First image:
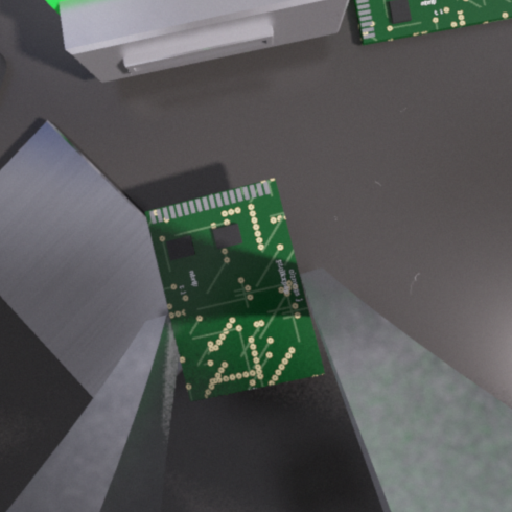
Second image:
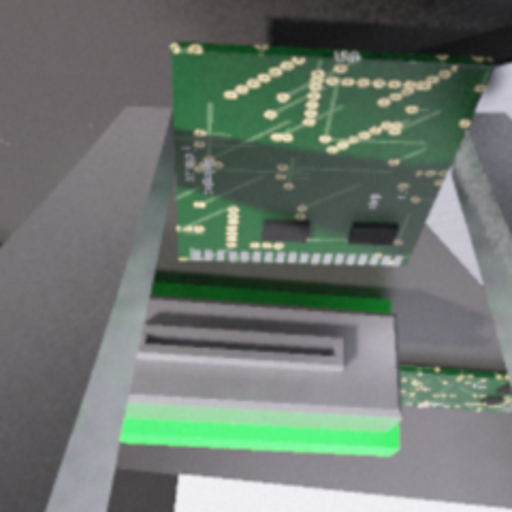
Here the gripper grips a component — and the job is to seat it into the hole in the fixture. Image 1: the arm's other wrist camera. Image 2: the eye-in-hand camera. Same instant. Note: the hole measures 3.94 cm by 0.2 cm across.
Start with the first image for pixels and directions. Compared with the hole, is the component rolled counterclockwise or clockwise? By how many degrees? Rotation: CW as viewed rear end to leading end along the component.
1 degree counterclockwise
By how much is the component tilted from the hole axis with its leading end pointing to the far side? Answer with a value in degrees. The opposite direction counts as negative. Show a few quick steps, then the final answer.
If it were straight, the component would be seen about 82° from end-on
It's seen about 84° from end-on
Its rear end leans 84 - 82 = 2° to the far side, so its leading end points to the near side
=> -2
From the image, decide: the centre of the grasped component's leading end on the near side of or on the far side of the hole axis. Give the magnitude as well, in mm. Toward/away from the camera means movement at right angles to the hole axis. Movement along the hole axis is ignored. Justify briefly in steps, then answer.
The first image: leading end at (209, 195), hole at (199, 56)
The second image: leading end at (294, 258), hole at (242, 345)
Let g be the gap along the axis, d the offset away from the first image's camera, and s the offset to the right in the first image
s ≈ -4.0 mm
In the first image it looks 36.7 mm out along the axis: 0.88 g + 0.48 d + 0.01 s = 36.7
In the second image it looks 15.0 mm out along the axis: 0.28 g + 0.95 d - 0.17 s = 15.0
Solving: g = 40.0 mm, d = 3.3 mm
=> 3.3 mm to the far side
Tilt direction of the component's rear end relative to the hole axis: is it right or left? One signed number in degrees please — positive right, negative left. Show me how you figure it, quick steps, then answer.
Leading end at (209, 195)
50 mm back along its center line: (251, 365)
If it were straight, that would be at (238, 371)
The difference has a component of 13.4 px right
At about 3.58 px/mm, that's 13.4 / 3.58 = 3.7 mm
Its rear end leans asin(3.7 / 50) = 4° that way, so its leading end points left
=> 4
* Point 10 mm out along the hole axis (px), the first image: (205, 88)
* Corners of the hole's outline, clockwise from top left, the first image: (133, 68), (266, 40), (266, 43), (135, 71)
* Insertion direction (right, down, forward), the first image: [-0.17, -0.98, 0.09]
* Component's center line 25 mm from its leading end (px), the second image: (309, 184)
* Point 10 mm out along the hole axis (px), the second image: (247, 329)
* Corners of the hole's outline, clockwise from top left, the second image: (146, 333), (335, 346), (335, 356), (144, 343)
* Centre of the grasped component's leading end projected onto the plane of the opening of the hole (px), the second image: (264, 331)
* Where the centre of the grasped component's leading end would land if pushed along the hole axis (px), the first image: (187, 63)
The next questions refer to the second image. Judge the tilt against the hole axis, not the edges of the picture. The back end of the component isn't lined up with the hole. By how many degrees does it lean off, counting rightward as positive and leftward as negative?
-5°
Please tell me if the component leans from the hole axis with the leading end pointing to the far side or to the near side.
Near side
